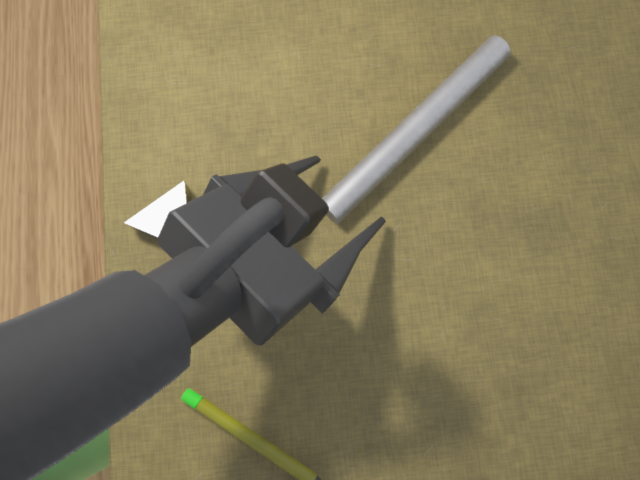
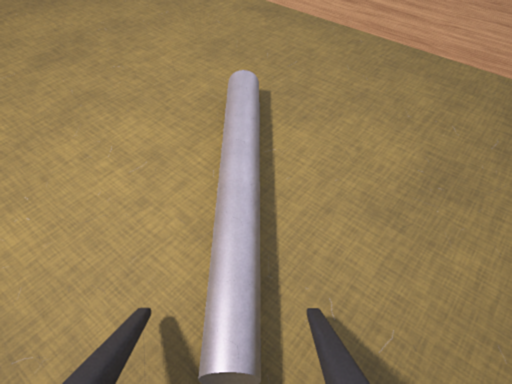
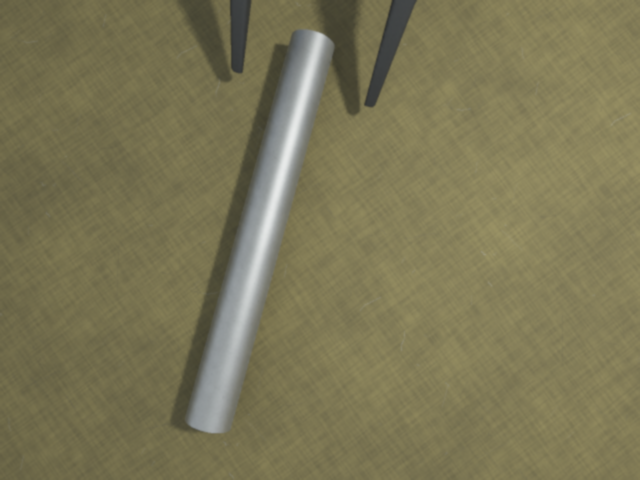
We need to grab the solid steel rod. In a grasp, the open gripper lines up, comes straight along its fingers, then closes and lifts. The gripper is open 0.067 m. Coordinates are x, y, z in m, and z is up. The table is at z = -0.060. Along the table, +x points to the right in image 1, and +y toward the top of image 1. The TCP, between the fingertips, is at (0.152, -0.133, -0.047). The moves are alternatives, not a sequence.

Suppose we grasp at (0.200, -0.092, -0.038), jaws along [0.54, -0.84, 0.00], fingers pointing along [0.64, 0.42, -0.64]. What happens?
It slips out of the fingers as they lift.

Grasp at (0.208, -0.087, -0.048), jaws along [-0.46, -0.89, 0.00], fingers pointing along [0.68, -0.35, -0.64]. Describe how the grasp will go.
A finger hits the solid steel rod on the way in.

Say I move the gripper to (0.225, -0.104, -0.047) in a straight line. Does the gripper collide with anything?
Yes.

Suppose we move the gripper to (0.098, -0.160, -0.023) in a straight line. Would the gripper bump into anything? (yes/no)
no

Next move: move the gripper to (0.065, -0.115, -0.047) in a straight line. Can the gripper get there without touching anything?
No
